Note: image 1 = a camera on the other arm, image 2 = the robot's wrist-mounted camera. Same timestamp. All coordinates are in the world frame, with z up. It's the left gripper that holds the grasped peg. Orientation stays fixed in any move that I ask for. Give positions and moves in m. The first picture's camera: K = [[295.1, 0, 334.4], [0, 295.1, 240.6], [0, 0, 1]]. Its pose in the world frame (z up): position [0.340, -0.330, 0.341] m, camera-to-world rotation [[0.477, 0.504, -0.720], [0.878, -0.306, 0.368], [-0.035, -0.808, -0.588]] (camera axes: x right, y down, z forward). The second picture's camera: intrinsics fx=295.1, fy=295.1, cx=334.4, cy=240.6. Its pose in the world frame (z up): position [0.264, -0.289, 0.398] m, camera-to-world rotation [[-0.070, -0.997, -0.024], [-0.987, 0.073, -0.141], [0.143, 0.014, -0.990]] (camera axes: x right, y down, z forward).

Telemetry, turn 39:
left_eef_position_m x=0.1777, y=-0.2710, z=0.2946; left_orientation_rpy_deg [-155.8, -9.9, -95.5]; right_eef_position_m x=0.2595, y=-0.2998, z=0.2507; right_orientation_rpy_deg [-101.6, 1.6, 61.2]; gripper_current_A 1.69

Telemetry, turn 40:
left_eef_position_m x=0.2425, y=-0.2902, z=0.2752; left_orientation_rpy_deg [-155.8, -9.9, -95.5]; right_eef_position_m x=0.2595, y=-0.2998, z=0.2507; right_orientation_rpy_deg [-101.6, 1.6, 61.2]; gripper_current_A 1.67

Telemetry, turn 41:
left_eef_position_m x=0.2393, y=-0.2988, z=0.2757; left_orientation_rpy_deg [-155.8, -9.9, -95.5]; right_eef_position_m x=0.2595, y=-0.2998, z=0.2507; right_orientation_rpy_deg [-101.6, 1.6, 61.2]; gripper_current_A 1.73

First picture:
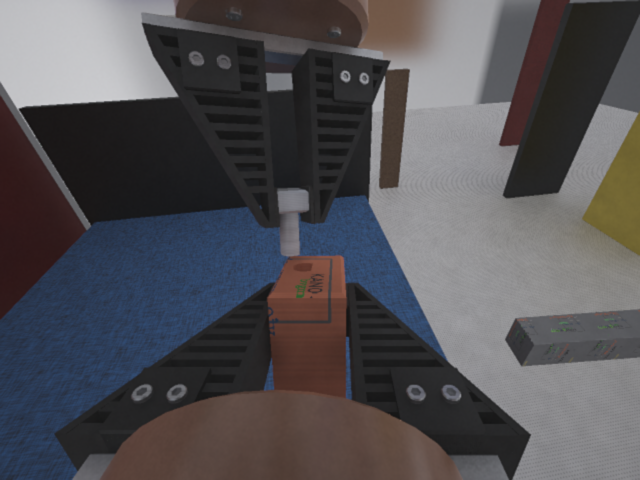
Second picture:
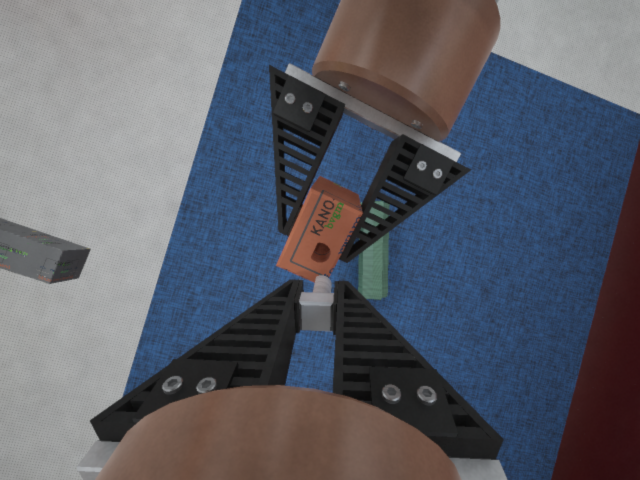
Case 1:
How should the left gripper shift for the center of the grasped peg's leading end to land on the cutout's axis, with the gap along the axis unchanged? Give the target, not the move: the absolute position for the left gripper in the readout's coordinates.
x=0.2535, y=-0.2984, z=0.2802

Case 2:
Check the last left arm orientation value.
[-155.8, -9.9, -95.5]

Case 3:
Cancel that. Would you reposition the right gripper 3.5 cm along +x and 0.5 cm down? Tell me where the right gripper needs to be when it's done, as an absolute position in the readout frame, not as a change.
x=0.2945, y=-0.2998, z=0.2457
